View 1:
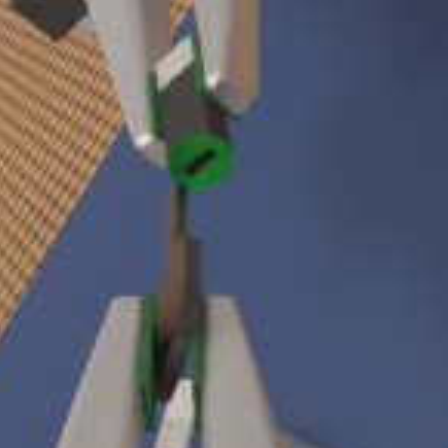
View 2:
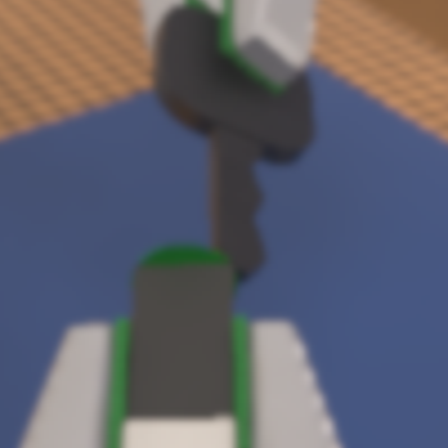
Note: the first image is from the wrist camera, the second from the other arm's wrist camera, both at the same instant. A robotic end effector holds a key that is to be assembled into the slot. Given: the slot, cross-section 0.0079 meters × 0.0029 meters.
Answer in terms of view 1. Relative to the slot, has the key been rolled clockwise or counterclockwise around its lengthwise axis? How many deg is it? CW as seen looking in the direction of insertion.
Counterclockwise, 30°
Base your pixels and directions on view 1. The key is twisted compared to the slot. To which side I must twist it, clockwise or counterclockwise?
Clockwise
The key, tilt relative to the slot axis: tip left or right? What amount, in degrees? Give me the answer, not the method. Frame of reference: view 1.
Right, 4°
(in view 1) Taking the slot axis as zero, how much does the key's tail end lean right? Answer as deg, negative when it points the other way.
-4
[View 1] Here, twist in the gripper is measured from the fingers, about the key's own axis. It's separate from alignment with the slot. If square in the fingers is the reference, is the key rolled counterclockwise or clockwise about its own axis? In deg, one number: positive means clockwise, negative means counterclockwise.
17
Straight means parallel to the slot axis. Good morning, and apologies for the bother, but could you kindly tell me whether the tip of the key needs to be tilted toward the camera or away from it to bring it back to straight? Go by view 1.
Toward
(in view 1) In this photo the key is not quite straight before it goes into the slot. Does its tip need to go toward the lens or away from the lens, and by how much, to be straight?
Toward the lens, 6°
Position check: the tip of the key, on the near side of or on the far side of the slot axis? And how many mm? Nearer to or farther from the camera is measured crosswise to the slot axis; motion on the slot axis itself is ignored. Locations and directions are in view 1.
Far side, 4.7 mm
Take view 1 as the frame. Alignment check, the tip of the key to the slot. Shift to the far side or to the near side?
Near side
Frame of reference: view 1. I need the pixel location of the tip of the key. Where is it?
[177, 190]
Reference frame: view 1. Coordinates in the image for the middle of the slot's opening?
[199, 162]
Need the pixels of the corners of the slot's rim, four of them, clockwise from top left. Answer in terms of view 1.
[180, 170], [209, 146], [219, 154], [190, 177]
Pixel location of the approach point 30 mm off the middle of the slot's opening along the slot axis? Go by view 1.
[214, 266]
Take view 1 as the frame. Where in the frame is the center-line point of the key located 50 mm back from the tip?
[173, 365]
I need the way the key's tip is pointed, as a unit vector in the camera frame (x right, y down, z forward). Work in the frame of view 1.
[-0.02, -0.67, 0.74]
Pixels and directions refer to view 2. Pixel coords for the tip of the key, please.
[239, 276]
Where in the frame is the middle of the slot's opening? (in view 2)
[184, 285]
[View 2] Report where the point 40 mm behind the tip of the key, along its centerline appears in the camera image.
[234, 78]
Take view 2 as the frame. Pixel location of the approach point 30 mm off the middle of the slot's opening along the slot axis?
[186, 151]
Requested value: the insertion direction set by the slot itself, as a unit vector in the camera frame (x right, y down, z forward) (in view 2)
[0.03, 0.67, -0.74]
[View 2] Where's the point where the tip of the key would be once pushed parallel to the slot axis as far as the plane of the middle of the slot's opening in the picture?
[239, 287]
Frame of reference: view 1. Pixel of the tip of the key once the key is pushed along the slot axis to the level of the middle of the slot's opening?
[176, 183]
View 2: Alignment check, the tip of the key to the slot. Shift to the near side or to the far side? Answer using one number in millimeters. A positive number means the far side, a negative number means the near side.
-0.2
